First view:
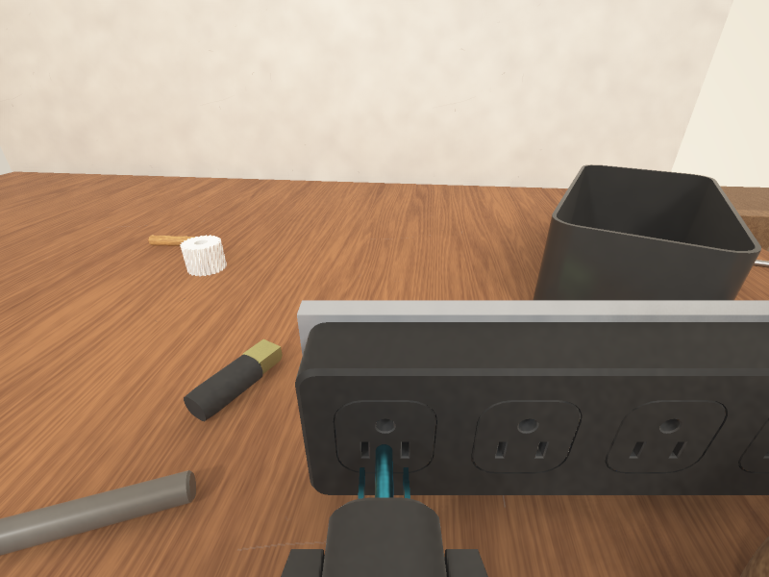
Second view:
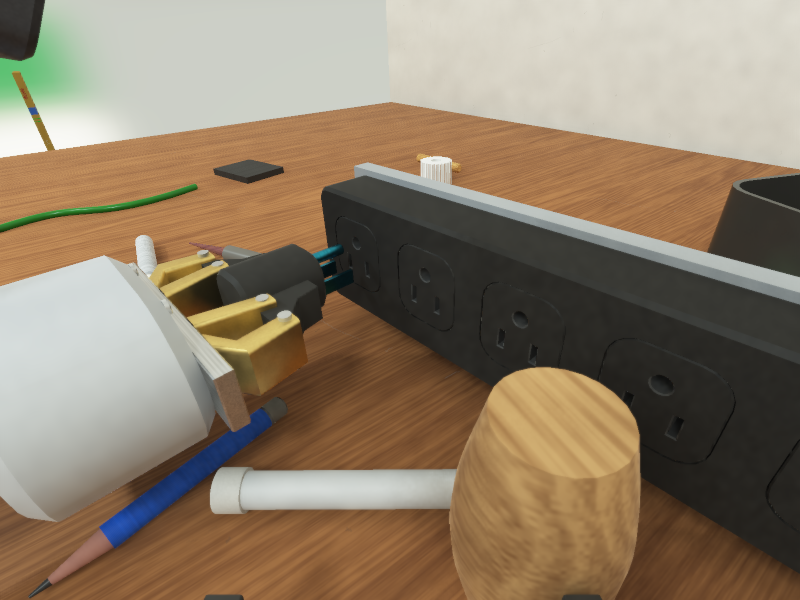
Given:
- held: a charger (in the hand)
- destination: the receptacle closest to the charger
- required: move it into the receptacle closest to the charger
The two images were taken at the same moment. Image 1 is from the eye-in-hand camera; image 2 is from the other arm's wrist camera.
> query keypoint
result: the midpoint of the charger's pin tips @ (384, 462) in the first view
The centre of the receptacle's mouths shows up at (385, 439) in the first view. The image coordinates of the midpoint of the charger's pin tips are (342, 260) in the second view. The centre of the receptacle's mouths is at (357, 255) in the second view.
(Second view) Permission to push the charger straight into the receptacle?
Yes. It's lined up and straight, so guide it straight in.
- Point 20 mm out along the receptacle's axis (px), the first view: (385, 503)
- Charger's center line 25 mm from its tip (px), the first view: (384, 557)
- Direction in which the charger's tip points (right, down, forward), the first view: [0.00, -0.49, 0.87]
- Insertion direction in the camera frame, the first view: [0.00, -0.50, 0.87]
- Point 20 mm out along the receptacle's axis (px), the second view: (320, 270)
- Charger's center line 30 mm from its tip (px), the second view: (283, 285)
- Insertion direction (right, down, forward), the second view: [0.73, -0.39, 0.56]
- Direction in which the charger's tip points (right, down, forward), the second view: [0.73, -0.39, 0.57]
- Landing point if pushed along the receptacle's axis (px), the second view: (356, 254)
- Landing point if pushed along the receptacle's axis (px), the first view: (384, 439)
